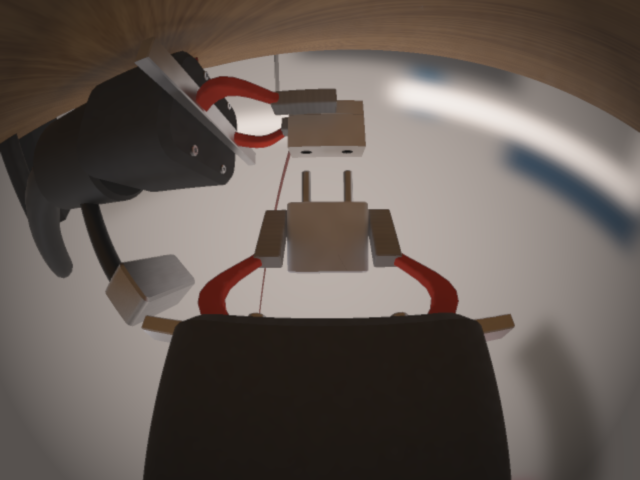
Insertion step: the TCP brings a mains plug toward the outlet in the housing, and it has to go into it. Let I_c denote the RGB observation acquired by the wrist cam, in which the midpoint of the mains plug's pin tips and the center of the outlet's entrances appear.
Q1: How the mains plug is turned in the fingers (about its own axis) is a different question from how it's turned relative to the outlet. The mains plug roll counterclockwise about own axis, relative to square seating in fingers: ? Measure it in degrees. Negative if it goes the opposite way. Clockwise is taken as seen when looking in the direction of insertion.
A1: 0

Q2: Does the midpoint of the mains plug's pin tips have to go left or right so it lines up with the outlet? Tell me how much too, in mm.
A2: 0.0 mm
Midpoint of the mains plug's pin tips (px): x=327, y=171
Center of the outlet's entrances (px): x=326, y=151
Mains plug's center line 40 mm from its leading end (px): x=327, y=258
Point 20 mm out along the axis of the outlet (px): x=327, y=193
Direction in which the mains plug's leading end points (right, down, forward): [-0.01, -1.00, -0.01]
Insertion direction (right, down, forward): [-0.01, -1.00, -0.01]

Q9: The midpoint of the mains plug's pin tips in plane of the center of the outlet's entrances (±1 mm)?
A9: No
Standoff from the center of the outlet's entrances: 9.4 mm
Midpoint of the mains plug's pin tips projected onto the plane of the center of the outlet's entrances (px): x=326, y=151
